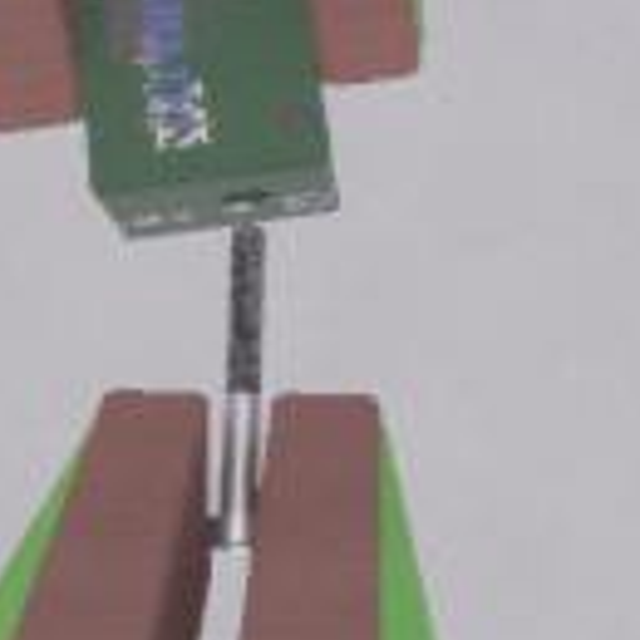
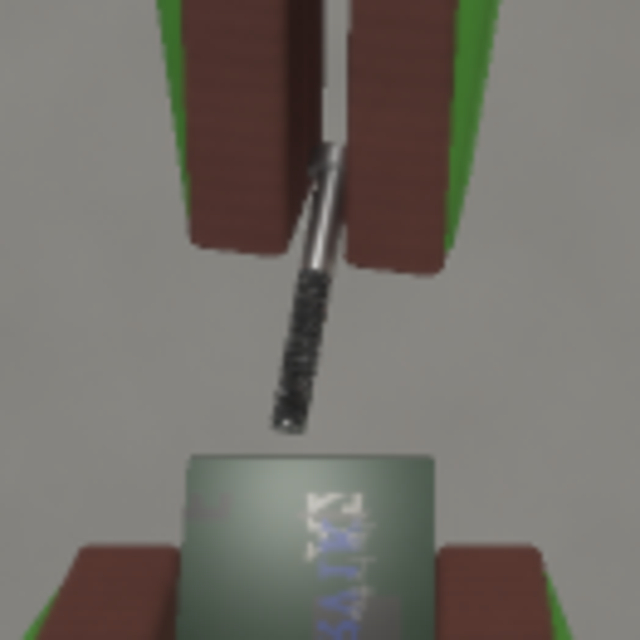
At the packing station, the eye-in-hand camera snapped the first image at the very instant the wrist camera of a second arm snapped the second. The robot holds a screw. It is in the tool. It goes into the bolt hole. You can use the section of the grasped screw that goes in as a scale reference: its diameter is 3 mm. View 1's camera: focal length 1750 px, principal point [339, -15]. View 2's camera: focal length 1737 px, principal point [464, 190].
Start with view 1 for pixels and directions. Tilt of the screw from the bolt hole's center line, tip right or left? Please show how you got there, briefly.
Tip at [249, 229]
20 mm back along its center line: [238, 491]
If it were straight, that would be at [279, 491]
The difference has a component of 40.2 px left
At about 13.51 px/mm, that's 40.2 / 13.51 = 3.0 mm
Its rear end leans asin(3.0 / 20) = 9° that way, so its tip points right
Final answer: Right

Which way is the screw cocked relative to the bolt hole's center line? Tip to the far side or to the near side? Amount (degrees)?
3° to the far side

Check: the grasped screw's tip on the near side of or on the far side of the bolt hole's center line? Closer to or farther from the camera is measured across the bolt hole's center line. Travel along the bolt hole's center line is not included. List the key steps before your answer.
View 1: tip at [249, 229], bolt hole at [246, 197]
View 2: tip at [287, 429], bolt hole at [290, 482]
Let g be the gap along the axis, d the offset away from view 1's camera, and s the offset to the right in view 1
s ≈ 0.0 mm
In view 1 it looks 2.6 mm out along the axis: 0.97 g + 0.25 d = 2.6
In view 2 it looks 4.1 mm out along the axis: 0.96 g - 0.28 d - 0.04 s = 4.1
Solving: g = 3.4 mm, d = -2.9 mm
Final answer: Near side

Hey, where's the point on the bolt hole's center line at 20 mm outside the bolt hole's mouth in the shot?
[274, 449]

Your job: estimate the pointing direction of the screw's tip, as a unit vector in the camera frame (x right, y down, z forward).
[0.02, -0.91, 0.42]

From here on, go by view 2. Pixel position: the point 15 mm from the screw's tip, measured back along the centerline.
[320, 252]

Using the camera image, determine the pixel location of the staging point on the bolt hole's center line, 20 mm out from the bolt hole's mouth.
[300, 252]

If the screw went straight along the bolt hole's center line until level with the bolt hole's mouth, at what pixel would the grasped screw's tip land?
[285, 471]

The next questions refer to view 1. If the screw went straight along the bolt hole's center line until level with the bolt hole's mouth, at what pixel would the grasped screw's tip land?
[244, 188]

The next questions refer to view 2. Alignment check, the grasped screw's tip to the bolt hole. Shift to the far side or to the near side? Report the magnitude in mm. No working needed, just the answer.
2.9 mm to the far side

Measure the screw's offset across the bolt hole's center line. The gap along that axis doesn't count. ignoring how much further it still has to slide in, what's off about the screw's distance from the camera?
it's too close
